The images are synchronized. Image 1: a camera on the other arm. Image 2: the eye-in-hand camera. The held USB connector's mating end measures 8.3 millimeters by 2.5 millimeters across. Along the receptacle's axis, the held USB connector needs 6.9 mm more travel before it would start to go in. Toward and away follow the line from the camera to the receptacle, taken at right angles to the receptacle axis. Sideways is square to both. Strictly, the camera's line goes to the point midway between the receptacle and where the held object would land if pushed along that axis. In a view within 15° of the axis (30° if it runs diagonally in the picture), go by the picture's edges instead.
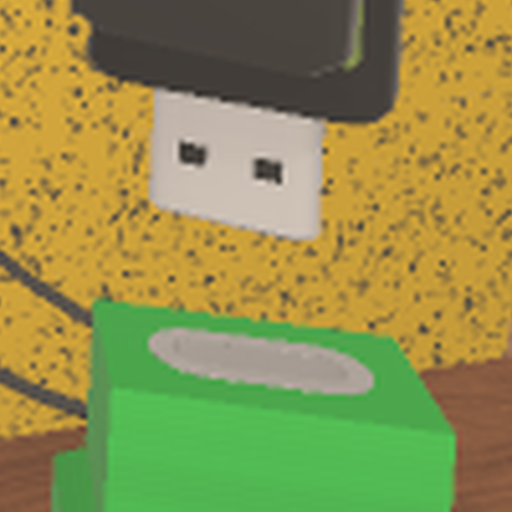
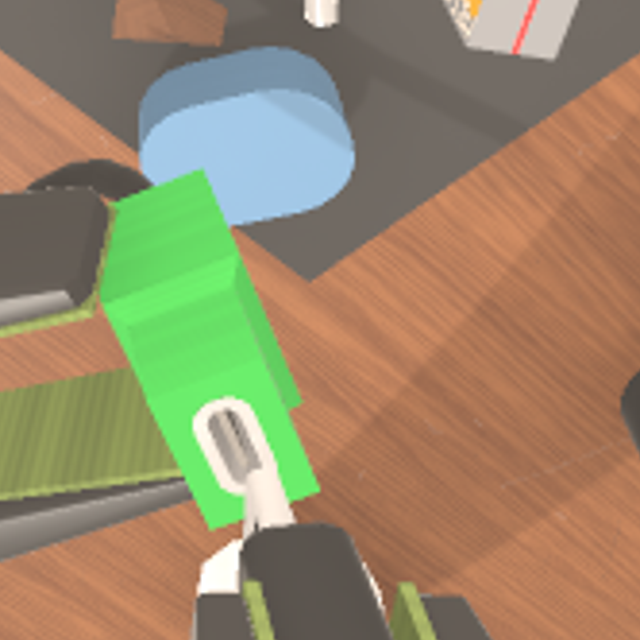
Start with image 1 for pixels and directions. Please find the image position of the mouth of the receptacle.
(259, 361)
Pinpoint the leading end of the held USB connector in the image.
(231, 219)
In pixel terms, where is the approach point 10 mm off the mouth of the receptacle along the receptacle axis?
(270, 166)
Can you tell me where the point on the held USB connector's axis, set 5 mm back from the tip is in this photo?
(236, 122)
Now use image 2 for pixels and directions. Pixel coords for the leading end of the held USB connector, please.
(259, 507)
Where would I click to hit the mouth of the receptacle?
(235, 447)
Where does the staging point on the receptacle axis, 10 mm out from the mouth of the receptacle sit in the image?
(273, 562)
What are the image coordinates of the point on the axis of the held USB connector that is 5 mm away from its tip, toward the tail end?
(281, 570)
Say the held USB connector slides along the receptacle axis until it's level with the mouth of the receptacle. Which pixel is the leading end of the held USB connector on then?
(234, 431)
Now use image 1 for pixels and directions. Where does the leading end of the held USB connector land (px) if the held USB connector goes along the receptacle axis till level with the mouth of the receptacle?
(223, 352)
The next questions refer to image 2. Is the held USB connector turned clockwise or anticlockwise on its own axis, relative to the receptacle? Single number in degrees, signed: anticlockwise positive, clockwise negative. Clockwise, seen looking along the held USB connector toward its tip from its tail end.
-20.1
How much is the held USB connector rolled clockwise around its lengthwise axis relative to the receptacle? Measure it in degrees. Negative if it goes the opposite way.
20.1
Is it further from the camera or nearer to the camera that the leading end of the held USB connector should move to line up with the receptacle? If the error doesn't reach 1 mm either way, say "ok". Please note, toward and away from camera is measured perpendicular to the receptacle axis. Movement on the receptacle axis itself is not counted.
further
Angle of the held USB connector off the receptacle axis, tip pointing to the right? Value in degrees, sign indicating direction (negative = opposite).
0.0
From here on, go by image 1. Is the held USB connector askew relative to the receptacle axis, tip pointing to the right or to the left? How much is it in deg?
0.4° right
